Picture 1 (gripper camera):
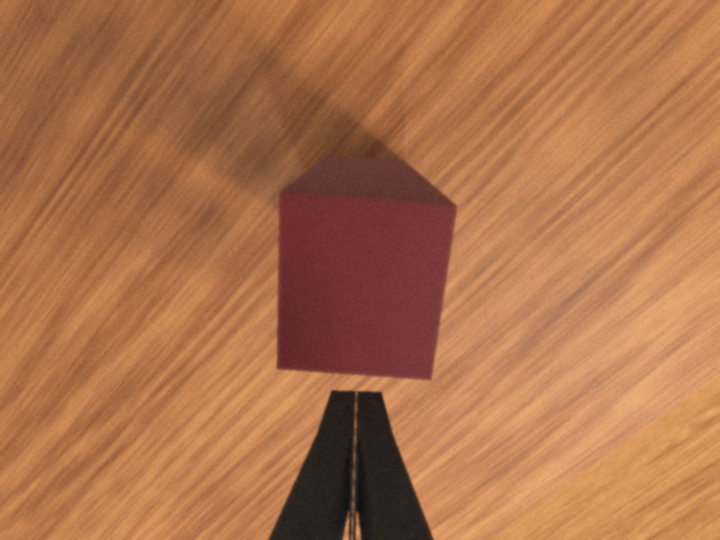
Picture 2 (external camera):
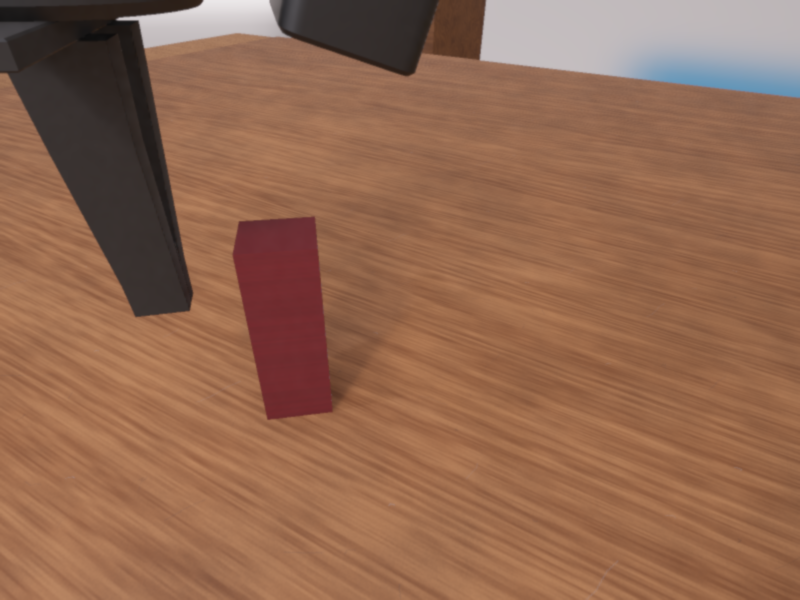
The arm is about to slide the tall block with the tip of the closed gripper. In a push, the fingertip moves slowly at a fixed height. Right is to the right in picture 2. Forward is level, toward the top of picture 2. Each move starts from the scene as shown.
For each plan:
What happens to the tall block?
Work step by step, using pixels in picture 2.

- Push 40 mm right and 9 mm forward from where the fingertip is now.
Center of mass: [289, 324]
Path: [165, 304] to [269, 293]
The push is 63 mm up, and the edge of the base is 15 mm past the center of mass.
Tipping takes table friction over about 0.2, and most tables have more.
Answer: It starts to tip over.

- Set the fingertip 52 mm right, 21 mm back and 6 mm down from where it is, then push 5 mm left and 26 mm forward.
Center of mass: [289, 324]
Path: [286, 353] to [286, 311]
The push is 57 mm up, and the edge of the base is 14 mm past the center of mass.
Tipping takes table friction over about 0.2, and most tables have more.
Answer: It starts to tip over.
